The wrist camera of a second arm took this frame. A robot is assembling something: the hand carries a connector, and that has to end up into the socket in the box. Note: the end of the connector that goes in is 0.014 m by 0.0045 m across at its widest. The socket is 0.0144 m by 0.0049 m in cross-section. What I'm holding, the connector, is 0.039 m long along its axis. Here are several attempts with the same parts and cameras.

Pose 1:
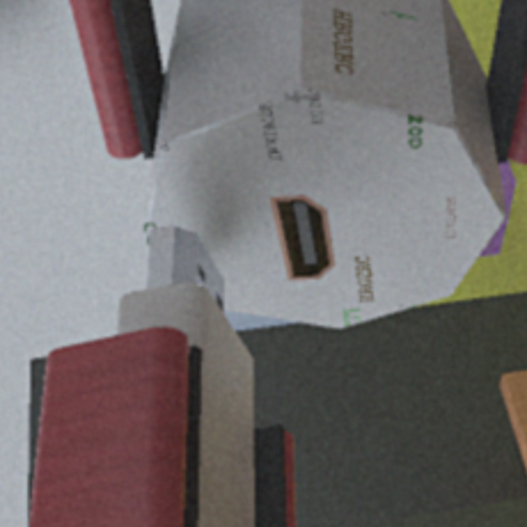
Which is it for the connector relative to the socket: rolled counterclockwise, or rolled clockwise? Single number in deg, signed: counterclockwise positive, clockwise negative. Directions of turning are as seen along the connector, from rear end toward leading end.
7
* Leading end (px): (192,259)

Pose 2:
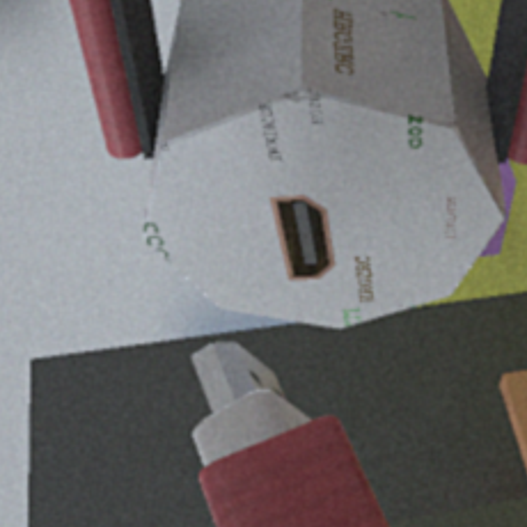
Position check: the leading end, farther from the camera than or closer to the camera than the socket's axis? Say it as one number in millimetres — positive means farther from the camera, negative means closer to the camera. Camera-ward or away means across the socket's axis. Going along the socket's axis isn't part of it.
6.5
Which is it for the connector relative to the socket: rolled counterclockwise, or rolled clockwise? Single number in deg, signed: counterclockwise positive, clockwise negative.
18
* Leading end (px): (238,366)

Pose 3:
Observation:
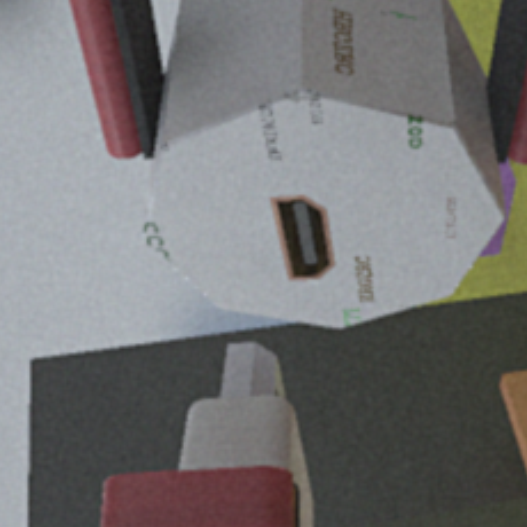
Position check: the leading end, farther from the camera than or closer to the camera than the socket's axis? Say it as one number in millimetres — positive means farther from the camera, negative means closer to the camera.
-1.1
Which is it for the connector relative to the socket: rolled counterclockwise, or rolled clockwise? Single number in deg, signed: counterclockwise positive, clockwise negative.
0
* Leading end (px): (262,388)

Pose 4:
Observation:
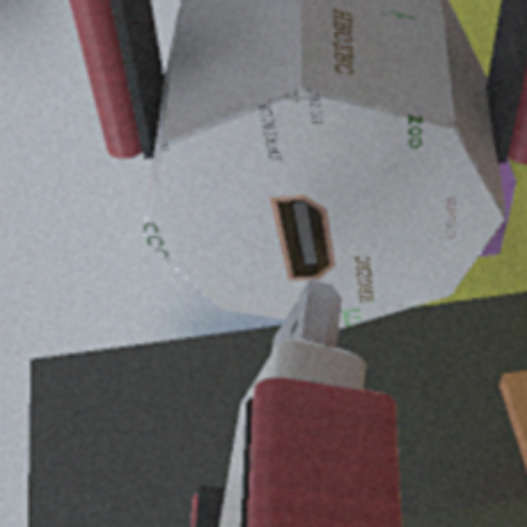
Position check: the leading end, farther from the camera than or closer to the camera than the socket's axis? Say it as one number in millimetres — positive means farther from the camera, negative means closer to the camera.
3.2
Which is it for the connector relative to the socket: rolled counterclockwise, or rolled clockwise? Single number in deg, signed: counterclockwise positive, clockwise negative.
-24
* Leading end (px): (310,313)

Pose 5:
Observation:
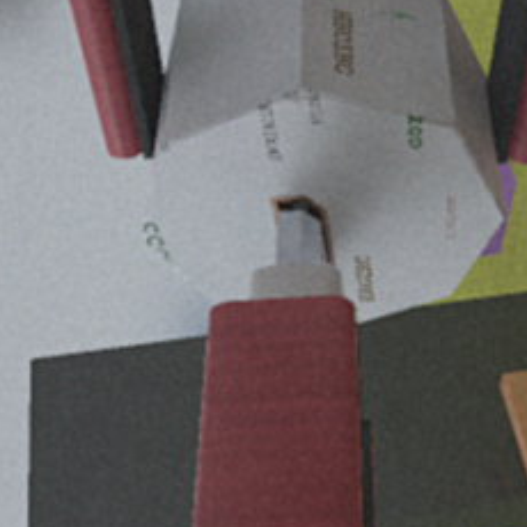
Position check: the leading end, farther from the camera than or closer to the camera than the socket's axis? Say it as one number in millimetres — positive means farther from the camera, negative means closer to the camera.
0.0
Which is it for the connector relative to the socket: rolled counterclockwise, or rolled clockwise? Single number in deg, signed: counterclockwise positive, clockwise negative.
0
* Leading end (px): (305,248)

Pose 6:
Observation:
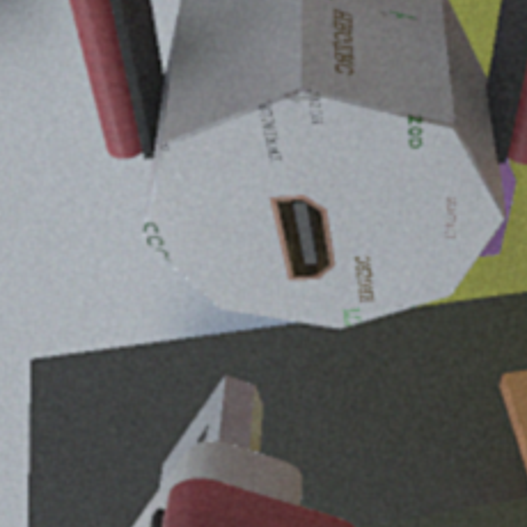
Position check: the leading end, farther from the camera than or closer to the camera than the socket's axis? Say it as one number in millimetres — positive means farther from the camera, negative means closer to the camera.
-8.8
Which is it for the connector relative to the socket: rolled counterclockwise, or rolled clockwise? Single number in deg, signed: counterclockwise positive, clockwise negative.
-34
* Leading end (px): (216,427)

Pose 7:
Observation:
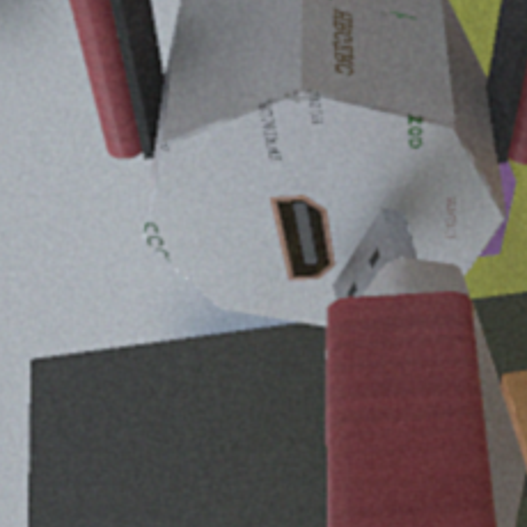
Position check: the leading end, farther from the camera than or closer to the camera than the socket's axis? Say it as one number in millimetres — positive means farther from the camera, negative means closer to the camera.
0.2
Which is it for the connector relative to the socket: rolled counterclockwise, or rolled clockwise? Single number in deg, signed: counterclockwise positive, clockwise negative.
-29
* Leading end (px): (372,248)

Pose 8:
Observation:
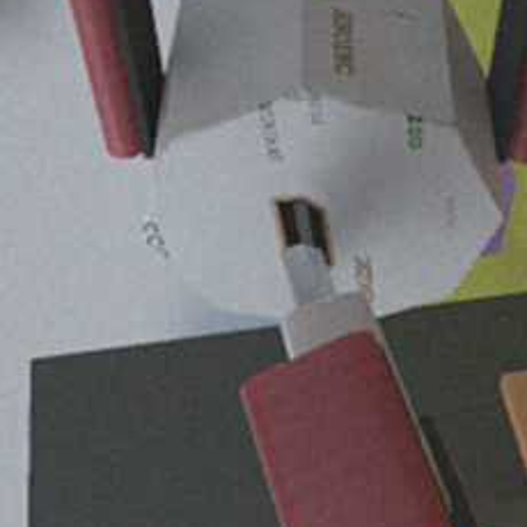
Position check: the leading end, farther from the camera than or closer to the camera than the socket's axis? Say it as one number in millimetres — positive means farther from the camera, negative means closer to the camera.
1.7
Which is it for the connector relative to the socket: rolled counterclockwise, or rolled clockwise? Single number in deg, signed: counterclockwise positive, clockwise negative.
0
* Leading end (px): (306,278)
